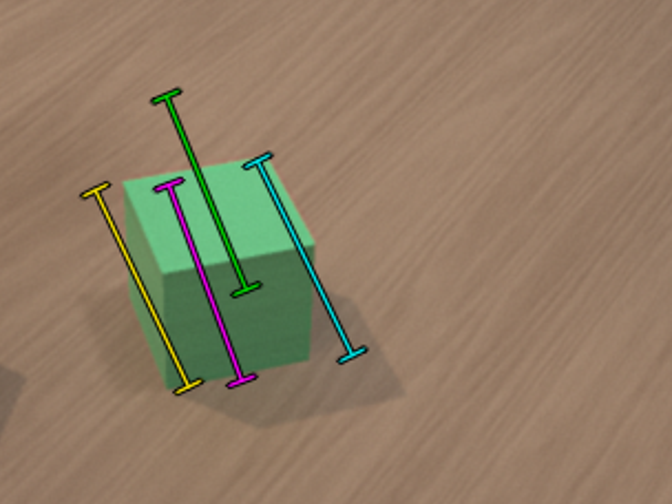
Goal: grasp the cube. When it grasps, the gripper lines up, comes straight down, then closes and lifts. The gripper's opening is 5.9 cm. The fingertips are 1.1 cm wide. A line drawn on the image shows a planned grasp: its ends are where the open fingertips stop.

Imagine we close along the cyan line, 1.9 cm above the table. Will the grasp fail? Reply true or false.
false
